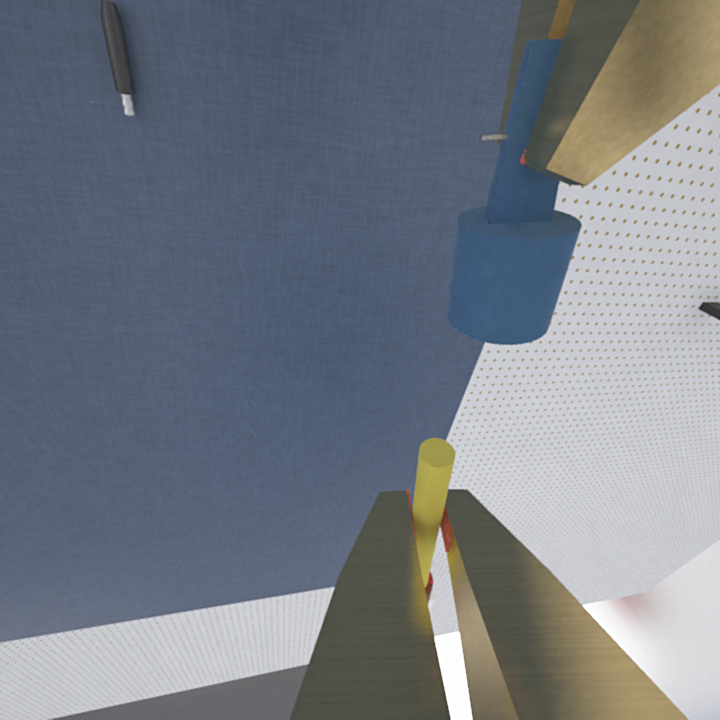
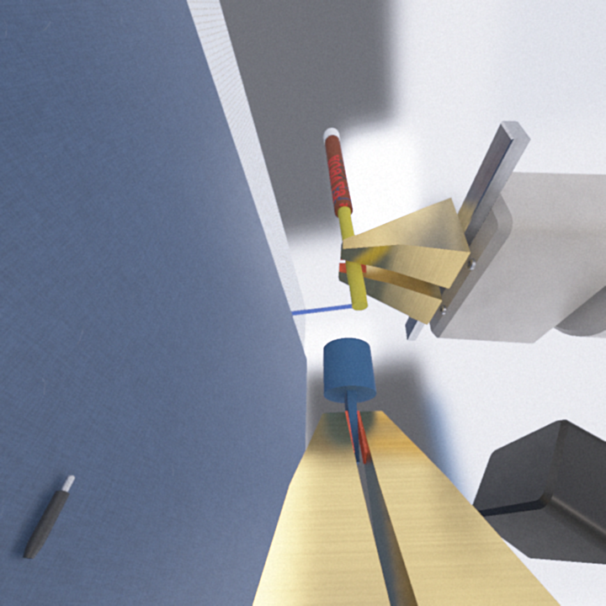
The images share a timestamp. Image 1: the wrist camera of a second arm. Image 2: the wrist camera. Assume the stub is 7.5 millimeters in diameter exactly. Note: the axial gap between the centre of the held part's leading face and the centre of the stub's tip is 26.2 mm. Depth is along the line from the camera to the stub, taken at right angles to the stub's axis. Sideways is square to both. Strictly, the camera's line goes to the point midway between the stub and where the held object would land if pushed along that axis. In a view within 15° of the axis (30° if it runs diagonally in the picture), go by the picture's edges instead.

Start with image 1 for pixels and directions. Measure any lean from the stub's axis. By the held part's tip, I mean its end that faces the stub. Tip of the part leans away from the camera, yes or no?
No
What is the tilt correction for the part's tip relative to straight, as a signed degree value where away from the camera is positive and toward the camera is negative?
+2°
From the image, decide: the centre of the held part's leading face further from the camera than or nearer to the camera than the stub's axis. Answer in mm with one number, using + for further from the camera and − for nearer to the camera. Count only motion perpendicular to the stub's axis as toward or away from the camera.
+13
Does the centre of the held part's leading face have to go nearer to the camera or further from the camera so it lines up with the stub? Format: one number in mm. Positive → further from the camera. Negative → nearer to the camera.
-13
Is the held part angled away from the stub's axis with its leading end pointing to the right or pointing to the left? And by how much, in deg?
Right, 1 deg
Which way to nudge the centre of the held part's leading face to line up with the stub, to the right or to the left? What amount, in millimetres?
Left, 6 mm
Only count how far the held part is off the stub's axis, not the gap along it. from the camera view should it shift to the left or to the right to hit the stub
to the left
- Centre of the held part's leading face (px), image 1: (495, 318)
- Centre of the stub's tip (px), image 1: (437, 452)
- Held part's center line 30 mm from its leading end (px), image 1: (536, 126)
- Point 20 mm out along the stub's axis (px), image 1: (449, 382)
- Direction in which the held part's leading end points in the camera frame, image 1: [0.04, 0.80, 0.60]
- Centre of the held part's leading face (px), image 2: (346, 348)
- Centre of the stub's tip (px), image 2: (360, 306)
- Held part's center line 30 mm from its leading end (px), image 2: (352, 432)
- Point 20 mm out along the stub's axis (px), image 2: (366, 345)
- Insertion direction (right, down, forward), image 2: [-0.03, -0.81, 0.59]
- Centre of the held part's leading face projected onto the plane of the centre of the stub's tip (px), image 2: (339, 293)
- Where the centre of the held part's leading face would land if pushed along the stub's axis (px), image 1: (472, 414)
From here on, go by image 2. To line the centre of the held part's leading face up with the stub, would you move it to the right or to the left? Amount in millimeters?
Right, 8 mm
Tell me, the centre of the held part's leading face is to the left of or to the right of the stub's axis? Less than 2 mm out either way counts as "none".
Left
